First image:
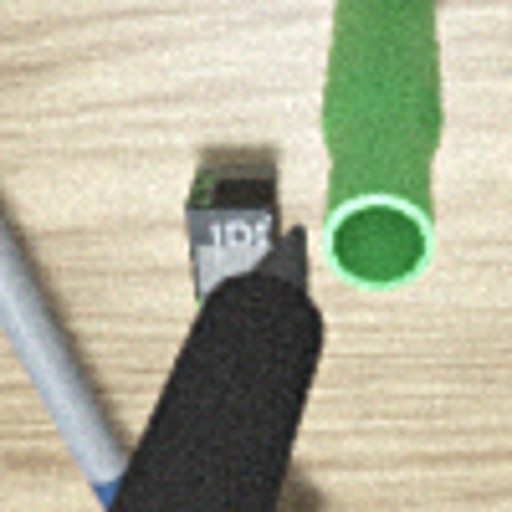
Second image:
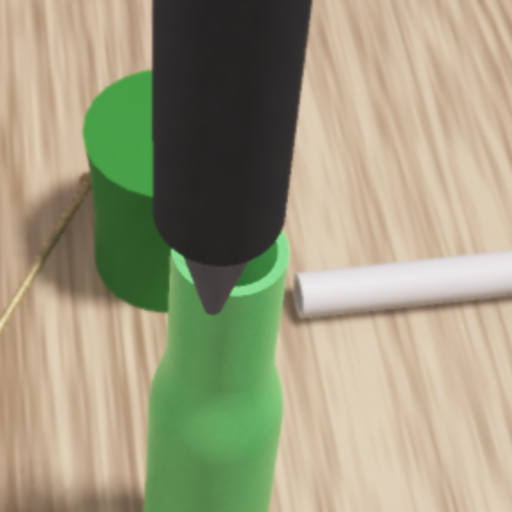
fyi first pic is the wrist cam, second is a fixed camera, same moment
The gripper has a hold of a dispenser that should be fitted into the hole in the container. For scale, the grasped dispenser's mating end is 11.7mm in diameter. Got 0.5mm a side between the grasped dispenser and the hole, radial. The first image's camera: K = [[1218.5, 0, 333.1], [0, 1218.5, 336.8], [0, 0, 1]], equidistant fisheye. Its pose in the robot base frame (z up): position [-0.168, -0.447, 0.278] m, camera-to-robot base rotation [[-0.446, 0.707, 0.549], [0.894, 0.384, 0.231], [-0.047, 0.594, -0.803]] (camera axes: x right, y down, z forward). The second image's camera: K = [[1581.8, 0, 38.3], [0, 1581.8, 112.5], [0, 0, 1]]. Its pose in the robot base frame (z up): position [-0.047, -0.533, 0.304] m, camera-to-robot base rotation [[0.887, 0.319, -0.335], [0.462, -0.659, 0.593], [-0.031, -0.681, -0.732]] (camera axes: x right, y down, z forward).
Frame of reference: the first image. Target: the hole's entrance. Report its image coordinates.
(378, 244)
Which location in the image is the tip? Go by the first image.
(298, 230)
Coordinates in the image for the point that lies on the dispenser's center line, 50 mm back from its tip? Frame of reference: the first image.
(205, 476)
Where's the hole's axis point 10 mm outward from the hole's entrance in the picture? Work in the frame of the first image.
(377, 286)
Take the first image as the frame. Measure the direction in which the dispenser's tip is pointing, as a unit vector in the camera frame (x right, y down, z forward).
[0.16, -0.57, 0.81]
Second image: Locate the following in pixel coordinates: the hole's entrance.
(230, 248)
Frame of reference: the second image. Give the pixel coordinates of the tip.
(212, 307)
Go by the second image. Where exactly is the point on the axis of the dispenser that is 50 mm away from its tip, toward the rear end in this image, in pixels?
(227, 66)
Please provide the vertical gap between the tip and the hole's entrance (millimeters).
1.6 mm
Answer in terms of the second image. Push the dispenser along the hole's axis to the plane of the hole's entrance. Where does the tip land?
(212, 314)
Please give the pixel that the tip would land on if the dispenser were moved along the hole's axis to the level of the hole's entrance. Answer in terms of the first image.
(299, 224)
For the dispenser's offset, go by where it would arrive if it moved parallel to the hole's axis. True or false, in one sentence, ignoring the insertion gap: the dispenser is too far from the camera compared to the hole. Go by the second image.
False, it is not too far from the camera.
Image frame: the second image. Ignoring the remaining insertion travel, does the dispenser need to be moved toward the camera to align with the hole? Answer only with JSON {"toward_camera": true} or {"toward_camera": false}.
{"toward_camera": false}
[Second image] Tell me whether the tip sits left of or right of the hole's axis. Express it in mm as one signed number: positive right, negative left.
-1.6
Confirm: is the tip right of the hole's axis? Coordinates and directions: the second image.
no
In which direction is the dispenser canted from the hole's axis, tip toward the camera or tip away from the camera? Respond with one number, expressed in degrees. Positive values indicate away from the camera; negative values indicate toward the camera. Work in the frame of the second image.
7
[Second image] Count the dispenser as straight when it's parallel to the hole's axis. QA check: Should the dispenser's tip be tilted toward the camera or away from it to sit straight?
The tip should be tilted 7° toward the camera.
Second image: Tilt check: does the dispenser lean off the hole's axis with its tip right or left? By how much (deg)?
right, 1°
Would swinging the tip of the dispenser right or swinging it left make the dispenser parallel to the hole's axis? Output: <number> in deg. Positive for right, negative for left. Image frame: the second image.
-1
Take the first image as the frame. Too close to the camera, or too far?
Too close.
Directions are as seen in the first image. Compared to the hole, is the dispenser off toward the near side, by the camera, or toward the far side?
Toward the near side, 2.2 mm.
